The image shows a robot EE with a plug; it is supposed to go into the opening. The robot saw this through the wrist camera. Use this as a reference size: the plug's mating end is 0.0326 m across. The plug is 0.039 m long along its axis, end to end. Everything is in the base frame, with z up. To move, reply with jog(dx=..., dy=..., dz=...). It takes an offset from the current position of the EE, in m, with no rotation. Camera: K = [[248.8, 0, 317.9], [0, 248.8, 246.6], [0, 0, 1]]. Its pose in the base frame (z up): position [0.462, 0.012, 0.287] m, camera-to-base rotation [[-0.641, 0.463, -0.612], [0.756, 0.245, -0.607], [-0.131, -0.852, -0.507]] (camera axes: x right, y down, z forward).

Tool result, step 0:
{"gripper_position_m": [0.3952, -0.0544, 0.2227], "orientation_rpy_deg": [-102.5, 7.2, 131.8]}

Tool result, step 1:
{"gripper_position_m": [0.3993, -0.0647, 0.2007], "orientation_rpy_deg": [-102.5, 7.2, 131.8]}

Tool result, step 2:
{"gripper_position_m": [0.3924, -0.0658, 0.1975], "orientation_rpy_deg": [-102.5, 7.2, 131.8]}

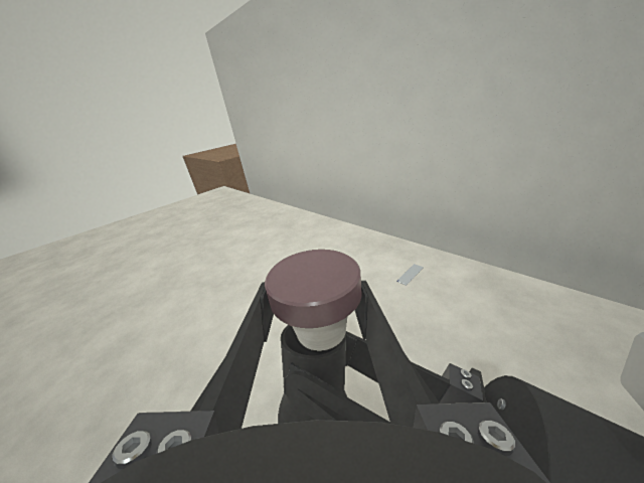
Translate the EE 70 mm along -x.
jog(dx=-0.0700, dy=0.0000, dz=0.0000)
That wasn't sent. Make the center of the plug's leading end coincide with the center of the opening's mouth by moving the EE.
jog(dx=0.0018, dy=-0.0055, dz=-0.0057)
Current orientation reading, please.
[-102.5, 7.2, 131.8]
